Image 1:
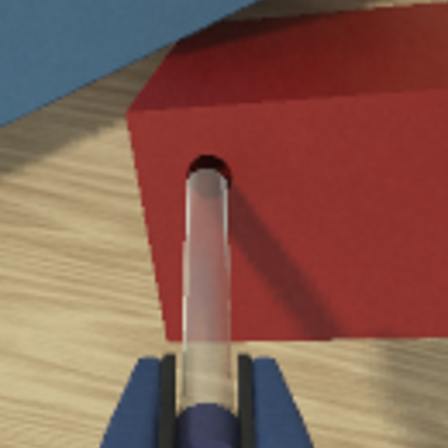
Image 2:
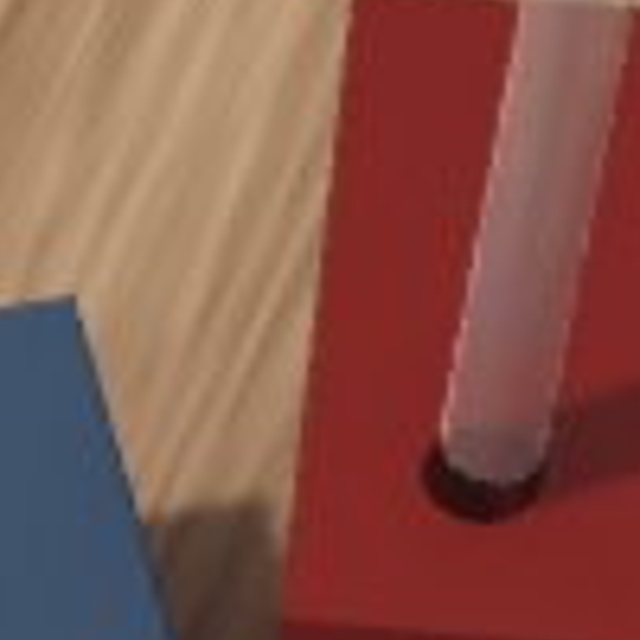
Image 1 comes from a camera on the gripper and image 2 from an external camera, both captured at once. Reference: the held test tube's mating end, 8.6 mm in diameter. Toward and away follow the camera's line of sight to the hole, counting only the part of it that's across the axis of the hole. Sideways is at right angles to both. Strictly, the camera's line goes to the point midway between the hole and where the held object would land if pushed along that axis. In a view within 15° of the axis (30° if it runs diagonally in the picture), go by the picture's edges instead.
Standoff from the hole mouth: 0.34 cm
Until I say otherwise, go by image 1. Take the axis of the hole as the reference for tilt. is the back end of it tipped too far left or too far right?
right
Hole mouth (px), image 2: [482, 474]
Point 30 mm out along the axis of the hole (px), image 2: [500, 251]
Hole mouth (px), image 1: [209, 176]
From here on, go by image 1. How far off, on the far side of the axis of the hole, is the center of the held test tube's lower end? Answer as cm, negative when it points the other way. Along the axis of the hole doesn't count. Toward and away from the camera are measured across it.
0.04
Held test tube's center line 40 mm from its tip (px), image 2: [562, 85]
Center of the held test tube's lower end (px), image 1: [206, 184]
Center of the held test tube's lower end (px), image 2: [490, 451]
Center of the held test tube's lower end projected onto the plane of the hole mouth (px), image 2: [488, 475]
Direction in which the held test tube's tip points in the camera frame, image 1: [0.00, -0.63, 0.78]
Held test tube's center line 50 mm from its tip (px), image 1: [206, 309]
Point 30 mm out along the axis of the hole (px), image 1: [180, 235]
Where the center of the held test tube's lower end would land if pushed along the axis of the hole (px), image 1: [209, 178]
